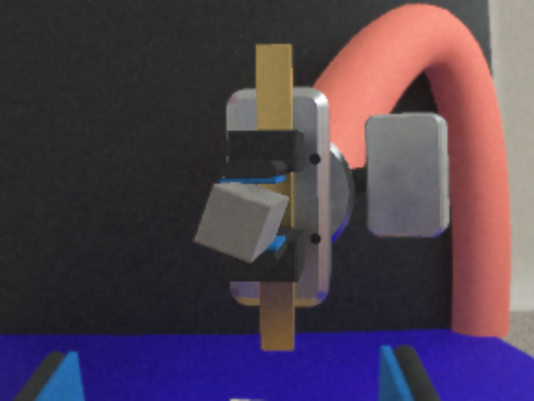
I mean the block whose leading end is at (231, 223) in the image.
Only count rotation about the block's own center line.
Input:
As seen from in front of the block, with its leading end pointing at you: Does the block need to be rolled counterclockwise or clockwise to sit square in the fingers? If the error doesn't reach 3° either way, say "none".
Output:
counterclockwise
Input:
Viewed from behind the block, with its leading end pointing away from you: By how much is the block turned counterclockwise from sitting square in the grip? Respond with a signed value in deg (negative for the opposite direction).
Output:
20
